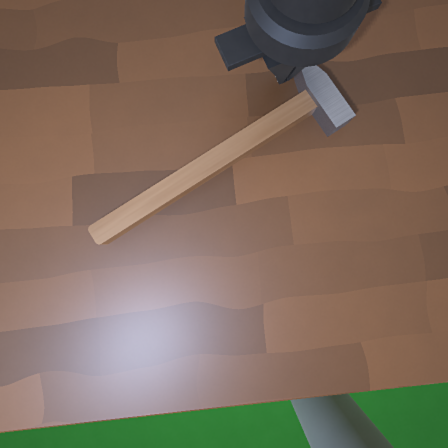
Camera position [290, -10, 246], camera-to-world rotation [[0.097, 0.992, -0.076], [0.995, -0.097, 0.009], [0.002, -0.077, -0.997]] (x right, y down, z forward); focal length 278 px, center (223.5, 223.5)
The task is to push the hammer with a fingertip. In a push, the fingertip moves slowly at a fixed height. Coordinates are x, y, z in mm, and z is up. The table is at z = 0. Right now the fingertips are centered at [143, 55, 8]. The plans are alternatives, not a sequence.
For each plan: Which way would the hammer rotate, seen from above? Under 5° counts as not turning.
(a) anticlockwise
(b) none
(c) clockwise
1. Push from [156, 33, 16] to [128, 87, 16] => c
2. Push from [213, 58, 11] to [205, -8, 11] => c
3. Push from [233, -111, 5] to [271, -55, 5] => a
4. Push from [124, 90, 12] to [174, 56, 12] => a
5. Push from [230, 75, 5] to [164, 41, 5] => c
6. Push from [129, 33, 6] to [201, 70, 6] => a
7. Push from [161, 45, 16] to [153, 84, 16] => c
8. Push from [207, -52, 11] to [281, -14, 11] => a
